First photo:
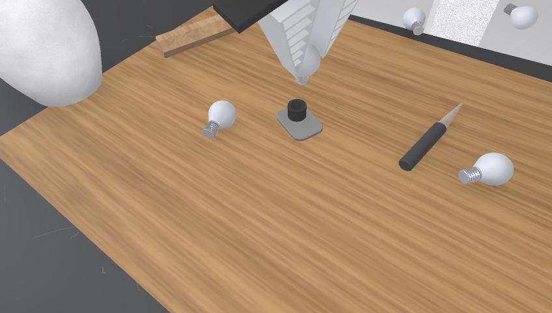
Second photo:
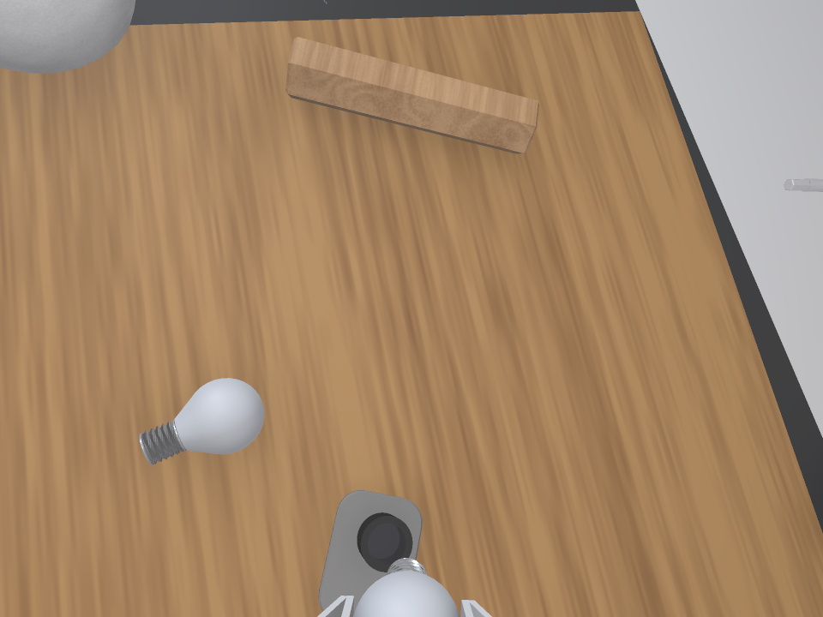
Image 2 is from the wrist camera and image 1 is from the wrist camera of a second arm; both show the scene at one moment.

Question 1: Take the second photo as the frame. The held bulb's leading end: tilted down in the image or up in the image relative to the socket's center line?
Up
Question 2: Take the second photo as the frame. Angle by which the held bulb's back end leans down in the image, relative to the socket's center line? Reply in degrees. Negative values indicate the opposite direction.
15
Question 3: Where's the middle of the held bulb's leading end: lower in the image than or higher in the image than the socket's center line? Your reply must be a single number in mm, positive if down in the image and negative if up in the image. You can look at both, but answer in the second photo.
4.7
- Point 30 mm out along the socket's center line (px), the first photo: (297, 79)
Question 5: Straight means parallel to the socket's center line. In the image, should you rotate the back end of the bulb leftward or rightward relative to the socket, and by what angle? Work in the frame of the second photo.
Rightward, 10°
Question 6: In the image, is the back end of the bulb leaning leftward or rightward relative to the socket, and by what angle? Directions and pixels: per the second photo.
Leftward, 10°
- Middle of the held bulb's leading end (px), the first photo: (301, 79)
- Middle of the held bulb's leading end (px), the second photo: (406, 577)
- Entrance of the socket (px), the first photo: (297, 105)
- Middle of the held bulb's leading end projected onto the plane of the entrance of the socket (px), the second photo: (389, 558)
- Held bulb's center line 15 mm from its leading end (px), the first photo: (302, 69)
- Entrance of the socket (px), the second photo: (386, 543)
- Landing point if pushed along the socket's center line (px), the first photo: (301, 107)
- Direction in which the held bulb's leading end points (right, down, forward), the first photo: [0.00, 0.36, 0.93]
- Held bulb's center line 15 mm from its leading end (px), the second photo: (406, 604)
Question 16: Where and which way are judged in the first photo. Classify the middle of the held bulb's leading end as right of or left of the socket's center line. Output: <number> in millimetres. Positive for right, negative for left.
3.9
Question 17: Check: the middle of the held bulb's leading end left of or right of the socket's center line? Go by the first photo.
Right
